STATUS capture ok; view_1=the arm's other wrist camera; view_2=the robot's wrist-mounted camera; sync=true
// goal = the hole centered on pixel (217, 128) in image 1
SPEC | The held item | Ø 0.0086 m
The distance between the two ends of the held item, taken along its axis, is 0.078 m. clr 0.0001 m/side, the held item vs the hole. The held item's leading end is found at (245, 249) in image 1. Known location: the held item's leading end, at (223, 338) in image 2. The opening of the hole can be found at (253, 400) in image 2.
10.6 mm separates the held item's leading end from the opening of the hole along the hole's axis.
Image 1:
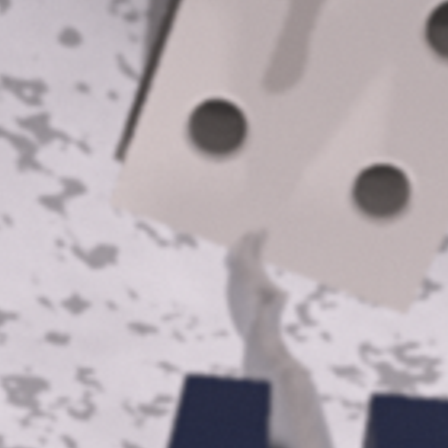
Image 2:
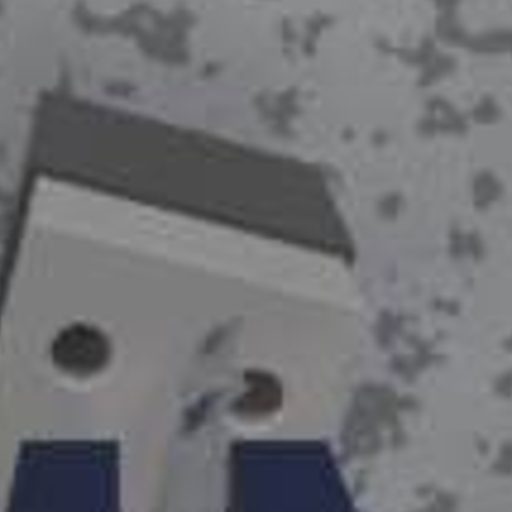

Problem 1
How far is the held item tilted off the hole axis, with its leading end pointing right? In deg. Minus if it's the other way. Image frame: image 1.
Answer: -8
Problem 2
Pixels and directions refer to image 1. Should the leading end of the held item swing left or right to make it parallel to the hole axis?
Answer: Right
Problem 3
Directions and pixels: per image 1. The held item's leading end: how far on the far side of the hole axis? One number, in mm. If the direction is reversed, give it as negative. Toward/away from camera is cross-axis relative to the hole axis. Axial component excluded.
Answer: 13.8
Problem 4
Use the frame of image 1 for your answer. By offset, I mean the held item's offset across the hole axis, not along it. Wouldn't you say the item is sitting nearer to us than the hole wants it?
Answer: No
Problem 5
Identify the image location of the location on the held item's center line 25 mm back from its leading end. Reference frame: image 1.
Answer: (265, 327)
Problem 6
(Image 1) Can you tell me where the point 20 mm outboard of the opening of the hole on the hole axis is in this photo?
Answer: (209, 176)
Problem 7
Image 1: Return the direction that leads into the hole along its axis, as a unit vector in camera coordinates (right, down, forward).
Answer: [0.00, -0.49, 0.87]
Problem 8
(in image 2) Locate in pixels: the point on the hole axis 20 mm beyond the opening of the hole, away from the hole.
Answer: (267, 463)
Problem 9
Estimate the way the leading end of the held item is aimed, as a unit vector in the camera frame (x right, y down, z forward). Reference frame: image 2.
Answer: [0.15, -0.50, 0.85]
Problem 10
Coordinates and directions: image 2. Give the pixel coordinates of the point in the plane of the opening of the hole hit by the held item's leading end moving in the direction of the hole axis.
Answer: (217, 310)
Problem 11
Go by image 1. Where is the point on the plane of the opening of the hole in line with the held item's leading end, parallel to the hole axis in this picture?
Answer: (248, 221)
